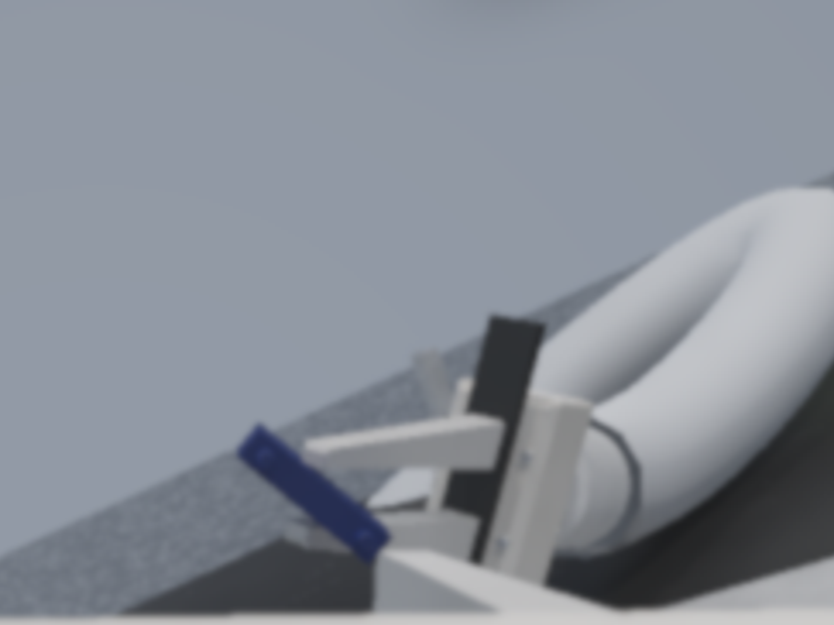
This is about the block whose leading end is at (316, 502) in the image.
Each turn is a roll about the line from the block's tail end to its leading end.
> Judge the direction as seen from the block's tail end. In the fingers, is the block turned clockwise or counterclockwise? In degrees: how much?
counterclockwise, 29°
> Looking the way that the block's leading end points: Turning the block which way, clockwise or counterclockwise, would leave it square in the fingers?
clockwise
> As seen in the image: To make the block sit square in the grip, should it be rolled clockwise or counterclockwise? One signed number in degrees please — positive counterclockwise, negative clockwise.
29
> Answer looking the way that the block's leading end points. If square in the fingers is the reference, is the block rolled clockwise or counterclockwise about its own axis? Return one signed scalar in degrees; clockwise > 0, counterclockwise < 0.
-29
